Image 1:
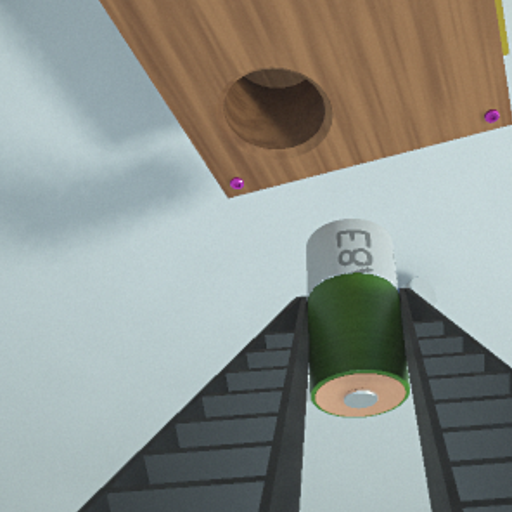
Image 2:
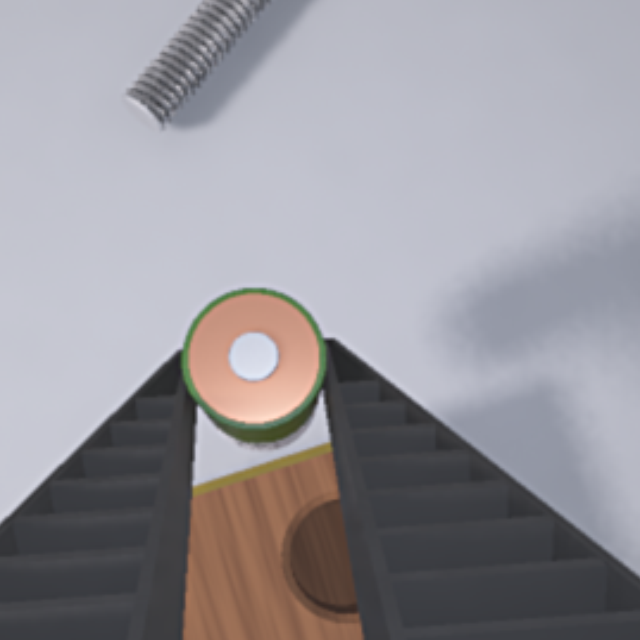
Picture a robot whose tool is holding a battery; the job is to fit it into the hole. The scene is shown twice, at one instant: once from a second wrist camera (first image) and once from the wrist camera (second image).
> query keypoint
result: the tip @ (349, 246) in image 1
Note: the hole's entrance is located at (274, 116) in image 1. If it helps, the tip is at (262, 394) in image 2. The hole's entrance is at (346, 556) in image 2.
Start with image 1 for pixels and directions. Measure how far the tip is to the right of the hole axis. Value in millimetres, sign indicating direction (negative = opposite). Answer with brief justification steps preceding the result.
Tip at (349, 246), hole at (274, 116)
Gap along the axis ≈ 15.7 mm
Pushed straight in, it lands at (346, 207)
Its miss has a component of 68.6 px to the right
Scale that way ≈ 3.45 px/mm
Offset = 68.6 / 3.45 = 19.9 mm
Answer: 19.9
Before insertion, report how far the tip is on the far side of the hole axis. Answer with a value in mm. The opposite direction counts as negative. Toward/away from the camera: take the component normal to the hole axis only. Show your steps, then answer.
Tip at (349, 246), hole at (274, 116)
Gap along the axis ≈ 15.7 mm
Pushed straight in, it lands at (346, 207)
Its miss has a component of 92.7 px further from the camera
Scale that way ≈ 2.53 px/mm
Offset = 92.7 / 2.53 = 36.6 mm
Answer: 36.6
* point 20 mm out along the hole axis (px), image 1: (274, 169)
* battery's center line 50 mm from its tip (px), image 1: (360, 396)
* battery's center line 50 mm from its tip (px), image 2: (253, 357)
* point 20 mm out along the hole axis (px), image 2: (352, 558)
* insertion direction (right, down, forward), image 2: [0.02, 0.17, 0.98]
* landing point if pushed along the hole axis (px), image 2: (263, 403)
